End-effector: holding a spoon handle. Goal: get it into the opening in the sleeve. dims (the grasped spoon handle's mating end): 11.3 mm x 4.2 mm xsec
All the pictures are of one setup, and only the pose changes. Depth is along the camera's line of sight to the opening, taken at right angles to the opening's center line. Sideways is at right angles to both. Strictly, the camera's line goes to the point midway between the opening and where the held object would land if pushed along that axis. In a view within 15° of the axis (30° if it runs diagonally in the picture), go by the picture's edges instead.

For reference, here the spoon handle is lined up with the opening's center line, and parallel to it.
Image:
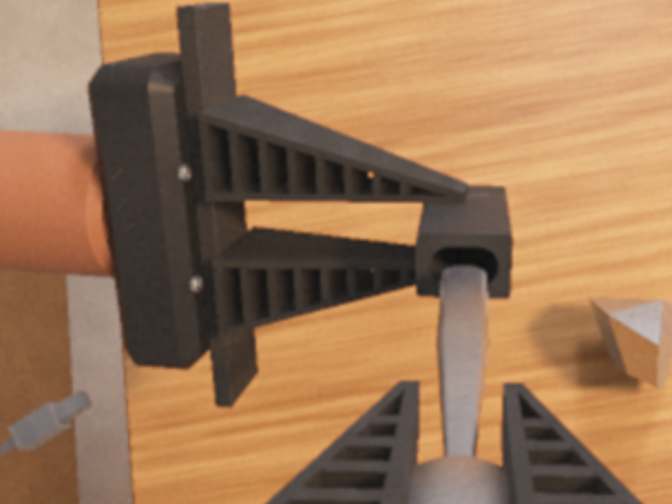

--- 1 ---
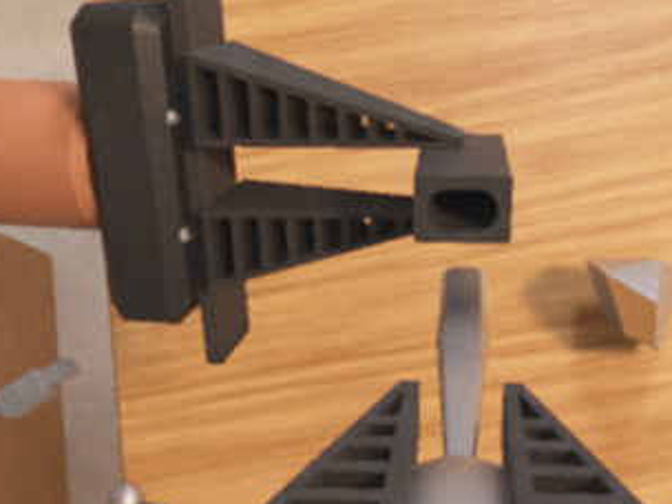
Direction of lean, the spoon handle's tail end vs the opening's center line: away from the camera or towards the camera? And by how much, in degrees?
1° towards
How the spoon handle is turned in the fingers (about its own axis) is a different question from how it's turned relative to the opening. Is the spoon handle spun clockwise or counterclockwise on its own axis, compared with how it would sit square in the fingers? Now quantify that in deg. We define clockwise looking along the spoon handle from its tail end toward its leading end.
0°
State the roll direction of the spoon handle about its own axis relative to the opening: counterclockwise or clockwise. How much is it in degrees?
0°
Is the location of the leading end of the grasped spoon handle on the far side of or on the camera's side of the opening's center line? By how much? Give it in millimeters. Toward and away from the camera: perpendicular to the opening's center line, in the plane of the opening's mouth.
15.6 mm to the far side
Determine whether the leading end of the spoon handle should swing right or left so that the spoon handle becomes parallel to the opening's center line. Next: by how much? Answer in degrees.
1° left
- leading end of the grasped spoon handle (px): (464, 270)
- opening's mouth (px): (462, 210)

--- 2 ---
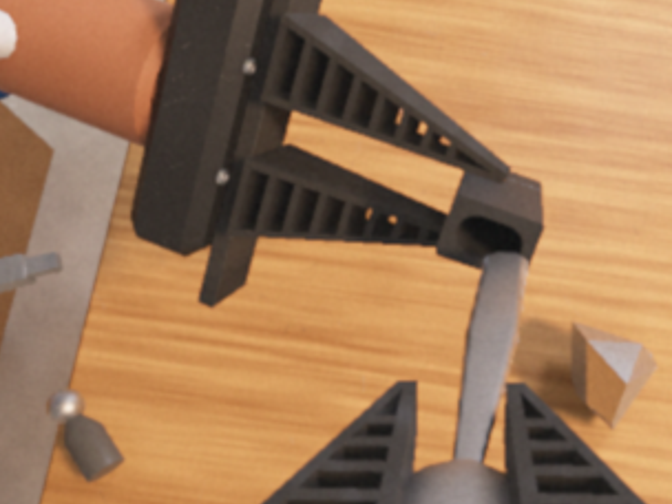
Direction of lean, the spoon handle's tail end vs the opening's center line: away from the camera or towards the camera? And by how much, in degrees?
5° away
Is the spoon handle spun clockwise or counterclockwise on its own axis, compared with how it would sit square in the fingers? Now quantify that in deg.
0°
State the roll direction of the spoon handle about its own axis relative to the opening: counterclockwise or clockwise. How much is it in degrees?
18° counterclockwise
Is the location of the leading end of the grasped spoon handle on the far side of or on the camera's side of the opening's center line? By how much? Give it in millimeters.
1.3 mm to the far side
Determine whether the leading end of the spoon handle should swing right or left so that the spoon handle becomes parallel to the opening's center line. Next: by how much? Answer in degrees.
2° left
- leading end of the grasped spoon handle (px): (506, 257)
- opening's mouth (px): (489, 239)

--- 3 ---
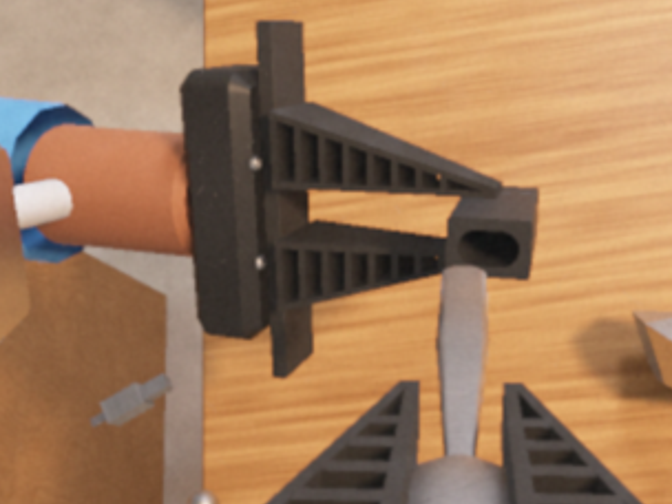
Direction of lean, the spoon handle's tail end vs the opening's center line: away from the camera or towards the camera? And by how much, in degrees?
1° away
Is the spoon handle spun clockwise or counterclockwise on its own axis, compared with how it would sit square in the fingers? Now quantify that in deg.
0°
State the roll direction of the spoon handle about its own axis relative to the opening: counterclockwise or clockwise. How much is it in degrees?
0°
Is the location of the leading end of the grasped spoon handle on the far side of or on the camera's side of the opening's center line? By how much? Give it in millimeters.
1.0 mm to the camera's side
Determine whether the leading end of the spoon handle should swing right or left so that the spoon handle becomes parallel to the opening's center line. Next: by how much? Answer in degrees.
8° right
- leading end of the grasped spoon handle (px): (464, 270)
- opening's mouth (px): (488, 248)

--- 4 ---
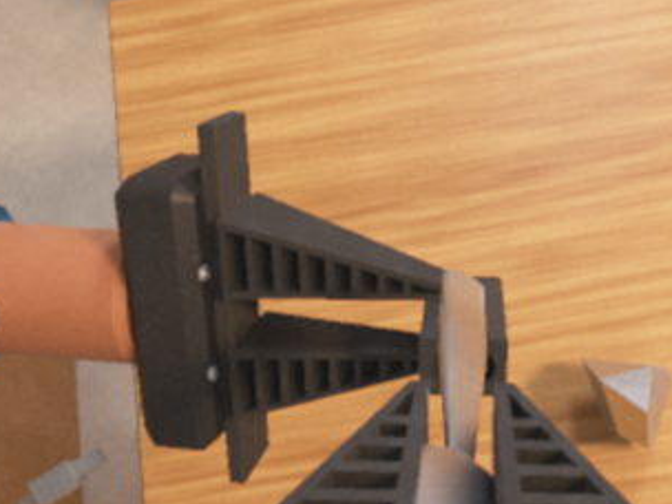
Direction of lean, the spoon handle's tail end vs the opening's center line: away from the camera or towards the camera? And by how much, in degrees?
1° towards
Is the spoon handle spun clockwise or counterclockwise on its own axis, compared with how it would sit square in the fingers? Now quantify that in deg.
29° clockwise
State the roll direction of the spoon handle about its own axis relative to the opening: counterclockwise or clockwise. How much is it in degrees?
29° clockwise
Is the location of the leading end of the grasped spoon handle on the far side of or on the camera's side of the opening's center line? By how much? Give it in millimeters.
31.0 mm to the camera's side
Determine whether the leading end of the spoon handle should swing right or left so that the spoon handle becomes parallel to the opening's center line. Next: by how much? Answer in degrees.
0°
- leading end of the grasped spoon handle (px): (463, 277)
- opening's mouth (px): (463, 367)

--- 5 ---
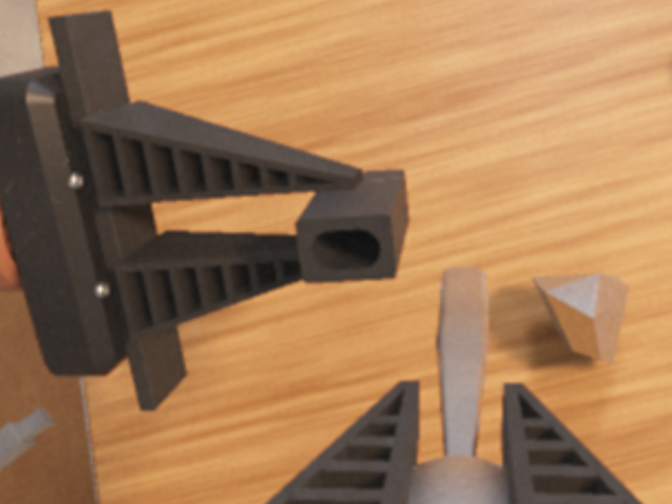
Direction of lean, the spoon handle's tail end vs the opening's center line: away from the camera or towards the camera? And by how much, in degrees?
0°
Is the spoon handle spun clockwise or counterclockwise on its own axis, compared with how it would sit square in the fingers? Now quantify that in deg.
0°
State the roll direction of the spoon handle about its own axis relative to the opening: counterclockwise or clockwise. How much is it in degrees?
5° clockwise
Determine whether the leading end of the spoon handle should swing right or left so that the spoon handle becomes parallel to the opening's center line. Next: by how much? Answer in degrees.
0°
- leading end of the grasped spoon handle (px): (464, 270)
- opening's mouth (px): (346, 250)
